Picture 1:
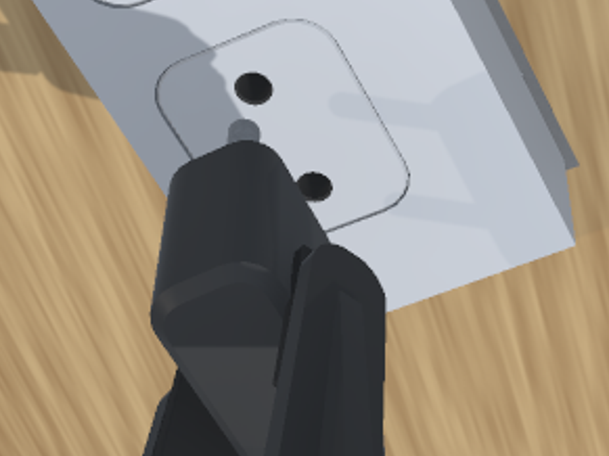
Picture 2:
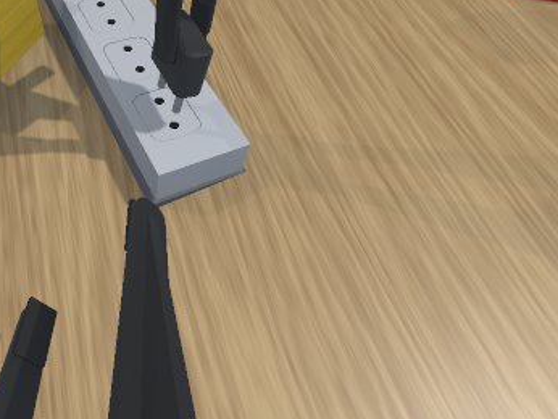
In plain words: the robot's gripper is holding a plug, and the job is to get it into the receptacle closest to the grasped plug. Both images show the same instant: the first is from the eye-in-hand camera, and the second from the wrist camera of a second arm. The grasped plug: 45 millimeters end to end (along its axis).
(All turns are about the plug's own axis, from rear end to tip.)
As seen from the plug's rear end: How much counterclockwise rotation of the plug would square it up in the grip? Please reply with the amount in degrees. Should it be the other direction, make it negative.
26
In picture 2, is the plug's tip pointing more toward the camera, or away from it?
away
